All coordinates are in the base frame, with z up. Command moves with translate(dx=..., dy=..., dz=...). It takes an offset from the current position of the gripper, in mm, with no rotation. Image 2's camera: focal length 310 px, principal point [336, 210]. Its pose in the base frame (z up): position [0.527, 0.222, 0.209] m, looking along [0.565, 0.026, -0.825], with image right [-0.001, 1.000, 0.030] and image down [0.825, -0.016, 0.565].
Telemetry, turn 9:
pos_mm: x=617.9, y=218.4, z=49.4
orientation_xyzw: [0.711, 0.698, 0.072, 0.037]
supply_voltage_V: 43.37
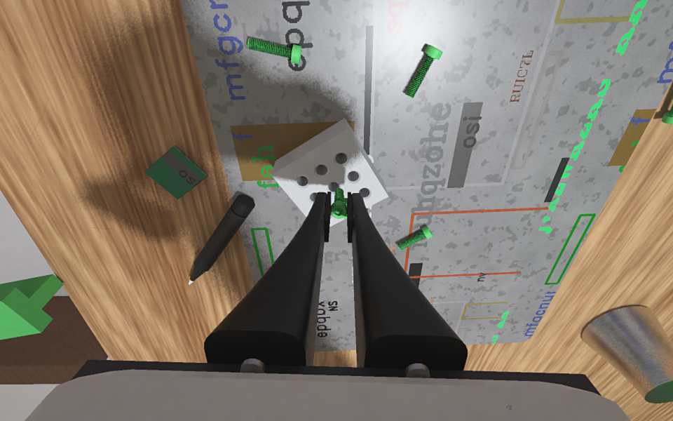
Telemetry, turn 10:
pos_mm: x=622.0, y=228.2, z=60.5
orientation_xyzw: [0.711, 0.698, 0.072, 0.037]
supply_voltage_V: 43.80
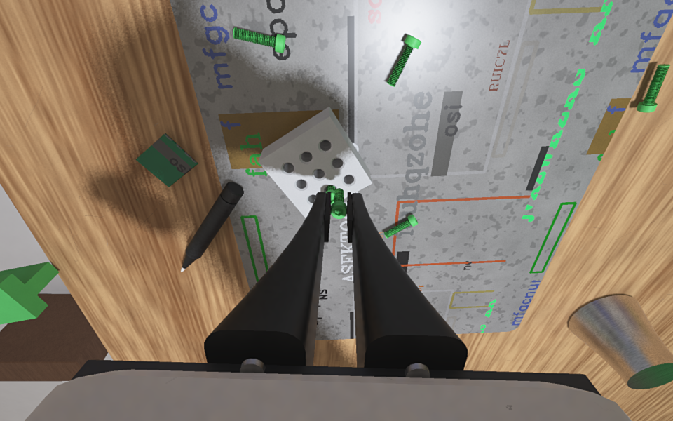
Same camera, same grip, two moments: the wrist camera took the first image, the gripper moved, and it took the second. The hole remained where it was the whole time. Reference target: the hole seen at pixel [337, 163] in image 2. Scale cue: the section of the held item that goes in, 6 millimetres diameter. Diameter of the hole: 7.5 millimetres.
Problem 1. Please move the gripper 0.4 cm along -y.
translate(dx=0.0, dy=-4.0, dz=0.0)
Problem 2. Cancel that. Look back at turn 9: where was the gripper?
x=617.9, y=218.4, z=49.4
